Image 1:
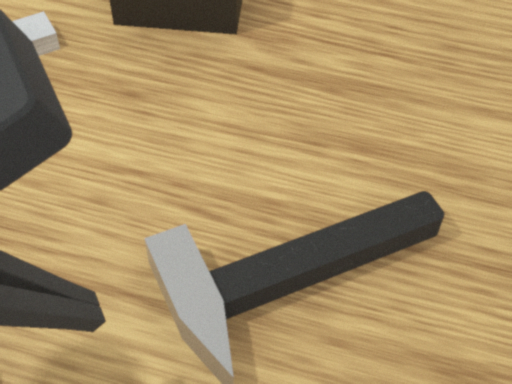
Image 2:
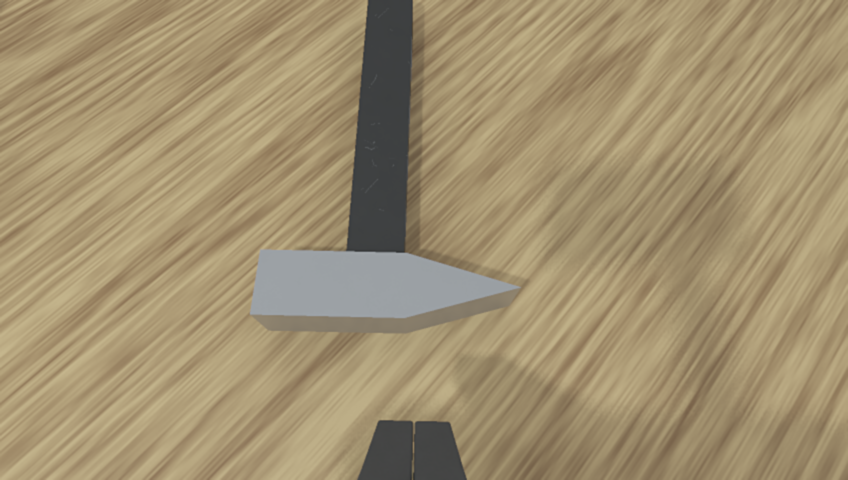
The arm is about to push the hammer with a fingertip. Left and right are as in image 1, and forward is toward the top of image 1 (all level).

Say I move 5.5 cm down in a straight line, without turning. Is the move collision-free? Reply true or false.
true
